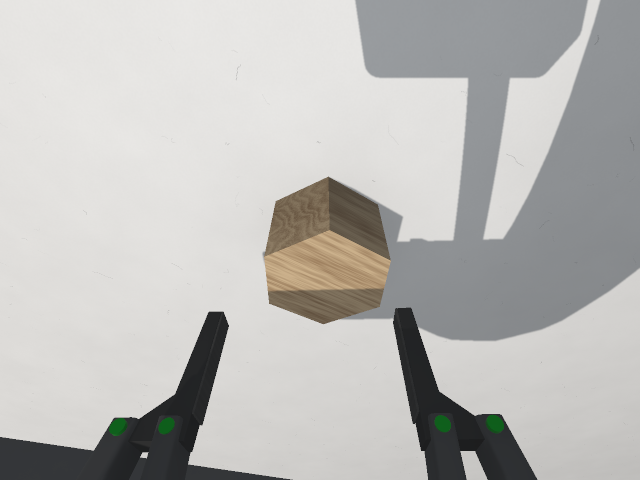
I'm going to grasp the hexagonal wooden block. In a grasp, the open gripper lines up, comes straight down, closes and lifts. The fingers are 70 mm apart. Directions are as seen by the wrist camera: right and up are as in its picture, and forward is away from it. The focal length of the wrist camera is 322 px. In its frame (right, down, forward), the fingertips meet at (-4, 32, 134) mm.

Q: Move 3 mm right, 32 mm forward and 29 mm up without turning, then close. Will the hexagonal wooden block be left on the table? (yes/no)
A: no
